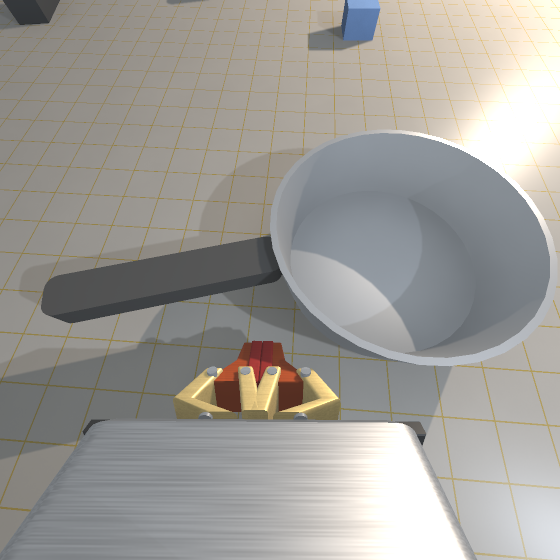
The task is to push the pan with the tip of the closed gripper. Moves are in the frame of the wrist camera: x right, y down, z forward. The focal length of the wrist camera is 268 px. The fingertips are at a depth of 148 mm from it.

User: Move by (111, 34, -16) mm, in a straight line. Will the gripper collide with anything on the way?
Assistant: No.

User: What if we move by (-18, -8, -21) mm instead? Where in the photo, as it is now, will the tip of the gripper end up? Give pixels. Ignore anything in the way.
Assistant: (221, 352)
